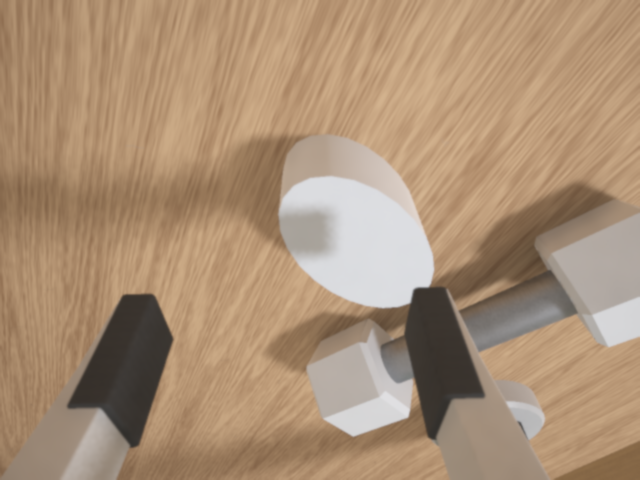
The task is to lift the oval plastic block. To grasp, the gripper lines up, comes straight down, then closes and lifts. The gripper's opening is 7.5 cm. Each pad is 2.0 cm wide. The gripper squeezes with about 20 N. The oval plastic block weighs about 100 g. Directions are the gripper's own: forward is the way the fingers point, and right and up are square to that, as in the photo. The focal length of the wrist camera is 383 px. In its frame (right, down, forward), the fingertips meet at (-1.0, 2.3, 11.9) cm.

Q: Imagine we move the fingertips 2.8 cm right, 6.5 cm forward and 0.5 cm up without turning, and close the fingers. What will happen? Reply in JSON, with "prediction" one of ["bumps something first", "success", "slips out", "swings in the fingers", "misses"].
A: {"prediction": "success"}

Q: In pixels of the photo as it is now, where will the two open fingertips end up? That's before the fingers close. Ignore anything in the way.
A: (271, 188) and (444, 184)

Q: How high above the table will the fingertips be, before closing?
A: 1.2 cm
